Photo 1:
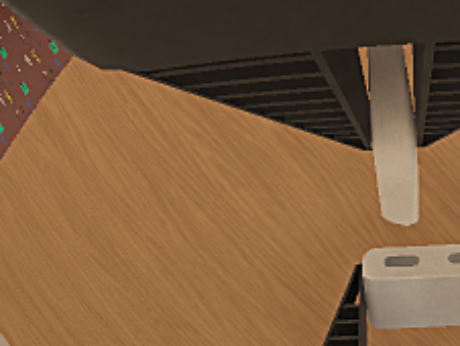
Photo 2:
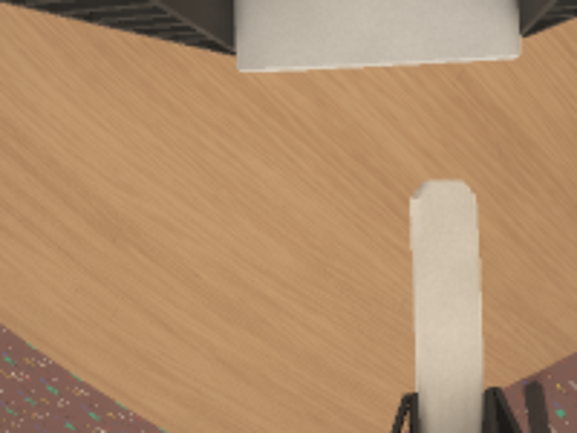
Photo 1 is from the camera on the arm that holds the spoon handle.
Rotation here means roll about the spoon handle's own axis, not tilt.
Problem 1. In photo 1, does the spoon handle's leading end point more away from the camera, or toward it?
Away
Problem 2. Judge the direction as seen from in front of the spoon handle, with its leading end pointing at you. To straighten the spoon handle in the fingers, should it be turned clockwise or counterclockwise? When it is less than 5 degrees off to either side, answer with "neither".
Clockwise
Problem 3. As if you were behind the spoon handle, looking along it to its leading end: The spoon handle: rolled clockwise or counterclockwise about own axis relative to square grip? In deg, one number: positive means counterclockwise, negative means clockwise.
-17.3
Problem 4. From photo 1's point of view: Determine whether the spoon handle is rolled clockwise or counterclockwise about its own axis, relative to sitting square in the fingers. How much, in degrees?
Clockwise, 17.3 degrees
